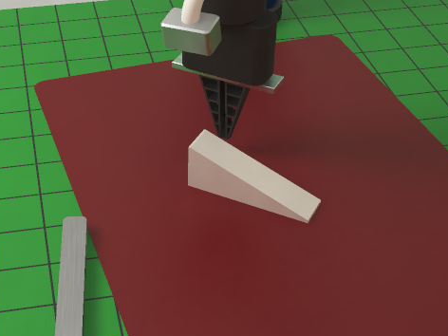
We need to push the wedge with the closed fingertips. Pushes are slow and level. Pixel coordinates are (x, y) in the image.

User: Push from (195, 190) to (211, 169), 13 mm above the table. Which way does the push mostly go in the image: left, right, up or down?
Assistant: up

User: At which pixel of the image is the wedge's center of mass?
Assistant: (237, 176)

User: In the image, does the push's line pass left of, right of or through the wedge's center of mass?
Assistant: Left of it

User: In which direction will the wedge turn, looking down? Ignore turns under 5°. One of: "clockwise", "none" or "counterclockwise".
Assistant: clockwise
